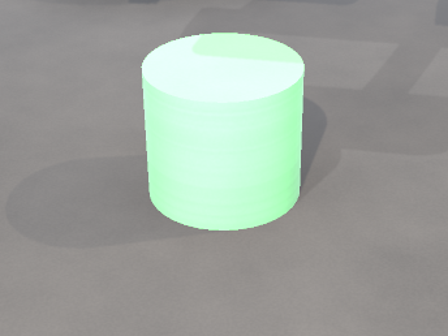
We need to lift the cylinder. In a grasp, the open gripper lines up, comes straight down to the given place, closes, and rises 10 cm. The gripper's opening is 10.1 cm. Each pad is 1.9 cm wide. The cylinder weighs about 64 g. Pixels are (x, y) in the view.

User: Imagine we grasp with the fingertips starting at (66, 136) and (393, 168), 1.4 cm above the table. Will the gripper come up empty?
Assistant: No
